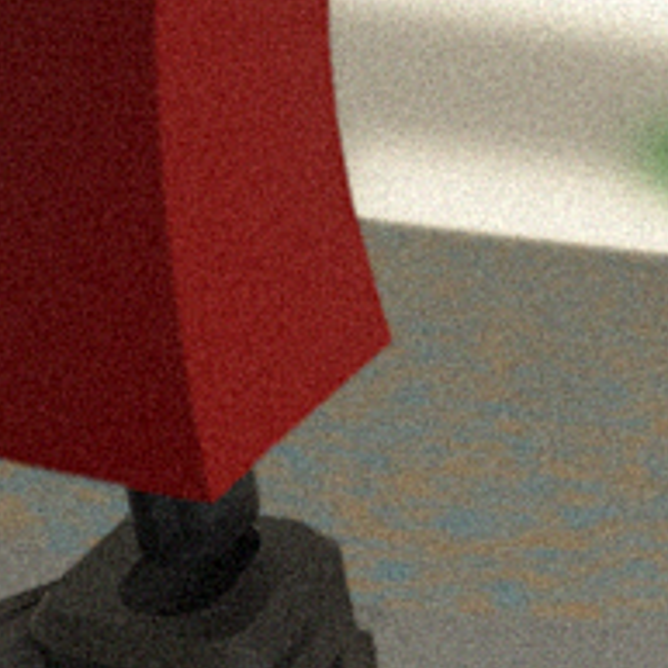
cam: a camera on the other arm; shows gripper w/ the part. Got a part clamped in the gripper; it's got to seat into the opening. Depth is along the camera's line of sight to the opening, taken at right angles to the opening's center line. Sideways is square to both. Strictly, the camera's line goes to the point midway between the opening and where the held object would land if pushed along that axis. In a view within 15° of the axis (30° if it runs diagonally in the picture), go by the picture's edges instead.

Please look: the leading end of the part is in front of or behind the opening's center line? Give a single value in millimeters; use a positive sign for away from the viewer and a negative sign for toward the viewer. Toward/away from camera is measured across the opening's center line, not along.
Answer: 1.8

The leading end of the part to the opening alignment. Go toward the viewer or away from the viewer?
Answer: Toward

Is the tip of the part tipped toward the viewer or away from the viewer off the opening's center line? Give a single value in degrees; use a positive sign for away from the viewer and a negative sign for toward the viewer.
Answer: 0

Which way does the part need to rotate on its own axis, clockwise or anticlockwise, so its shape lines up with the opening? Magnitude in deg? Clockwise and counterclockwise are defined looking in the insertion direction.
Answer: Anticlockwise, 4 degrees

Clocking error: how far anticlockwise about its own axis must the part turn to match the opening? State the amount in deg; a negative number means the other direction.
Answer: 4

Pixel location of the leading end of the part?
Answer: [202, 529]

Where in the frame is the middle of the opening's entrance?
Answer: [191, 563]

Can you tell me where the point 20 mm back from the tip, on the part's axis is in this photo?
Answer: [161, 290]

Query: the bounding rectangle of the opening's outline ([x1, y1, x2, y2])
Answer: [119, 518, 261, 616]

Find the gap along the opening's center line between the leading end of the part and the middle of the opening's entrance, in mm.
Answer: 1.8 mm

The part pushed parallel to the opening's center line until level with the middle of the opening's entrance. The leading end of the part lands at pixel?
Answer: [207, 549]
